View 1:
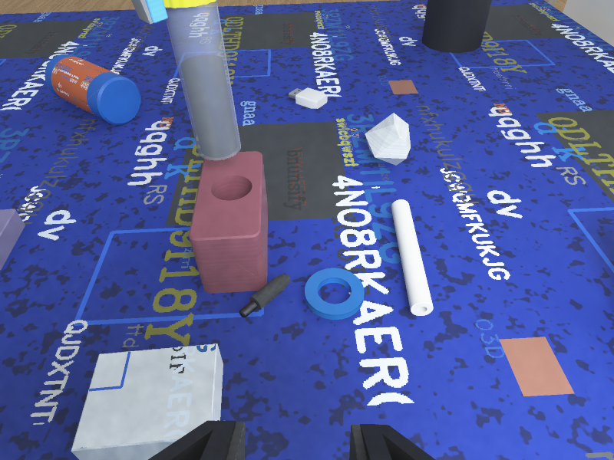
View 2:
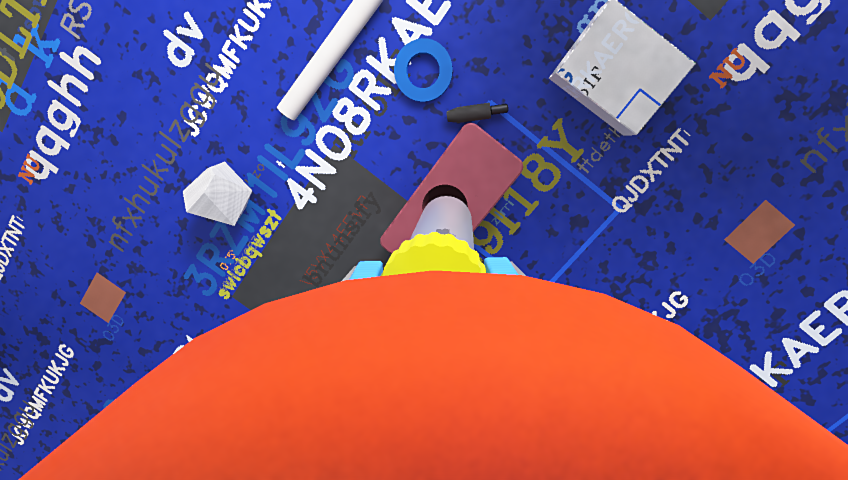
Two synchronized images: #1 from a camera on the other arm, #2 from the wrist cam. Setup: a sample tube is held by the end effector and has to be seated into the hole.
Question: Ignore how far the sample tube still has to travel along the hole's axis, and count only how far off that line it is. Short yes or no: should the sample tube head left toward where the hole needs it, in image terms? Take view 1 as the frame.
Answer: No
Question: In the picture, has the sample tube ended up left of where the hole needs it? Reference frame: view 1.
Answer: Yes
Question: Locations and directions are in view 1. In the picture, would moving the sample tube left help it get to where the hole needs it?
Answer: No
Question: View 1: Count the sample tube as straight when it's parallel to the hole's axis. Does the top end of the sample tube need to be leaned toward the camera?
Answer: Yes
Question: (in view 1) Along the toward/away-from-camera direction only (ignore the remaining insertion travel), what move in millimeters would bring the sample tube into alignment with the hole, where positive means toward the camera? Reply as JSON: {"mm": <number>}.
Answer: {"mm": 1}
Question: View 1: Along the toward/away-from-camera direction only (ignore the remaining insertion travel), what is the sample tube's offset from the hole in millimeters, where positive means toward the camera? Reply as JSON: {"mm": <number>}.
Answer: {"mm": -1}
